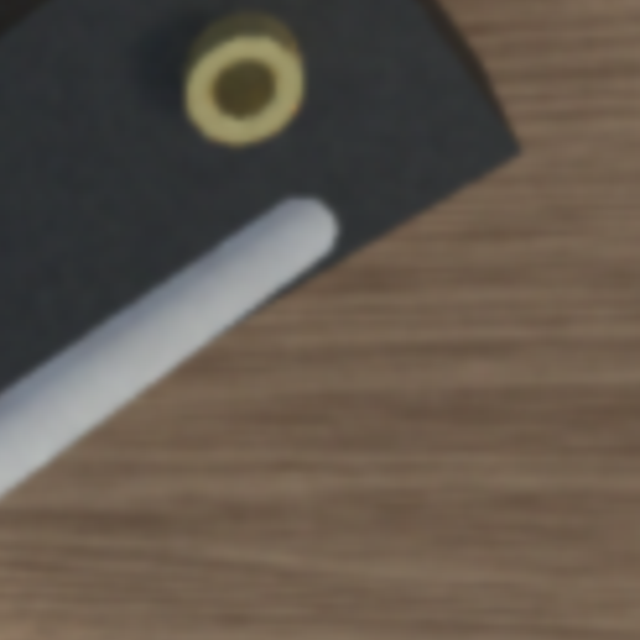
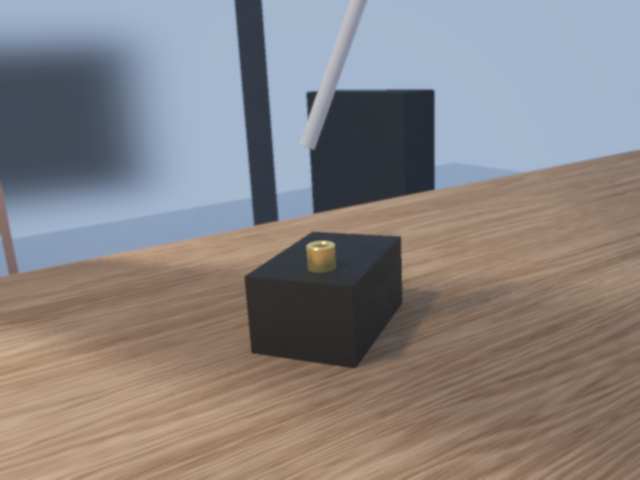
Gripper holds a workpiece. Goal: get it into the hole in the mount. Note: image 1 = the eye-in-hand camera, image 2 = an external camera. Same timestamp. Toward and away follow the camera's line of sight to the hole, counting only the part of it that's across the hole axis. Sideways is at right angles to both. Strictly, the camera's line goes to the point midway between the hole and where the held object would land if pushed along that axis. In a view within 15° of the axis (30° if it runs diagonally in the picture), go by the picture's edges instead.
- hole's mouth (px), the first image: (244, 92)
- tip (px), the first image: (301, 230)
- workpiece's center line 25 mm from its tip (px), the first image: (200, 301)
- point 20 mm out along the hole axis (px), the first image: (250, 145)
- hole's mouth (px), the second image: (320, 244)
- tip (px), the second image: (306, 147)
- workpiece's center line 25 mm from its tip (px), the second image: (325, 93)
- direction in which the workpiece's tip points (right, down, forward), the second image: [-0.34, 0.94, 0.10]
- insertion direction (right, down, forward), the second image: [0.05, 0.96, 0.27]
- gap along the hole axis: 46.1 mm
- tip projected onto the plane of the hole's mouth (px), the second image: (312, 246)
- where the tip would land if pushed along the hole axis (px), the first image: (279, 93)
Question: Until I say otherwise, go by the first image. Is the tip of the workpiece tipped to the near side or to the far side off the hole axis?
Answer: far side
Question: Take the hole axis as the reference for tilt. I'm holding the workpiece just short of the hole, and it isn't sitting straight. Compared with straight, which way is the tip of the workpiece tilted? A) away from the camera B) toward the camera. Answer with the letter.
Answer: A
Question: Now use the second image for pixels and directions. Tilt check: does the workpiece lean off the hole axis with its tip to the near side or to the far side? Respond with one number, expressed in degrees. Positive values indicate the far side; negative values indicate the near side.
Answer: -9
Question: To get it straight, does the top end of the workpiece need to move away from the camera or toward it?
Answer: Toward
